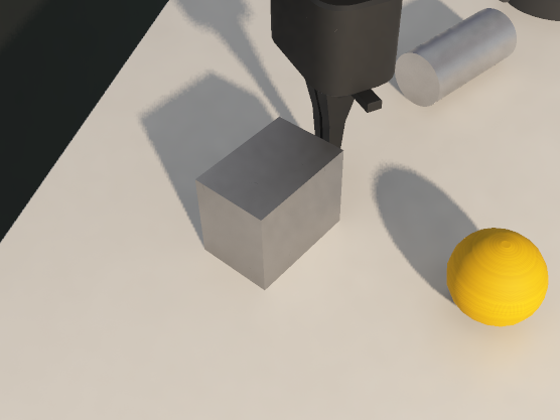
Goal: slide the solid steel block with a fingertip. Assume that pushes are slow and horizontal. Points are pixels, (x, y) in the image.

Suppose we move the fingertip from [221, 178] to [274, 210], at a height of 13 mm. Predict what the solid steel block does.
It slides, and turns clockwise by about 25° (seen from above).
